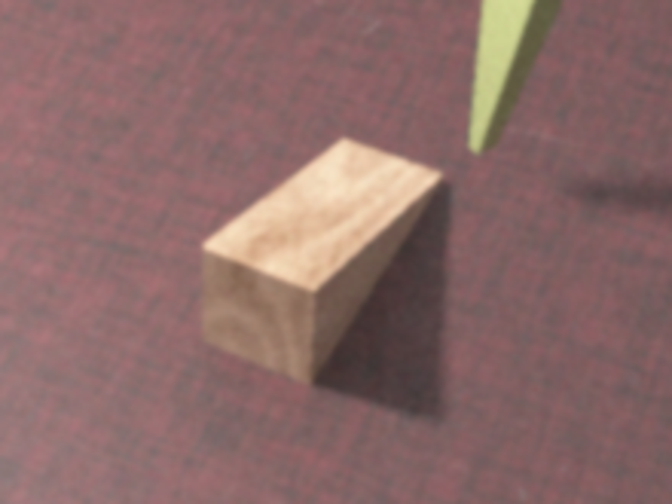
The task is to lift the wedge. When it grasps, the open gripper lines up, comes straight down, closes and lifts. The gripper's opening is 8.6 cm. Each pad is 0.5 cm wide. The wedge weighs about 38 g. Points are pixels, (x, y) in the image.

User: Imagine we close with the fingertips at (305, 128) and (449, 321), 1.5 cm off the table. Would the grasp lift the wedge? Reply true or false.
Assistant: false
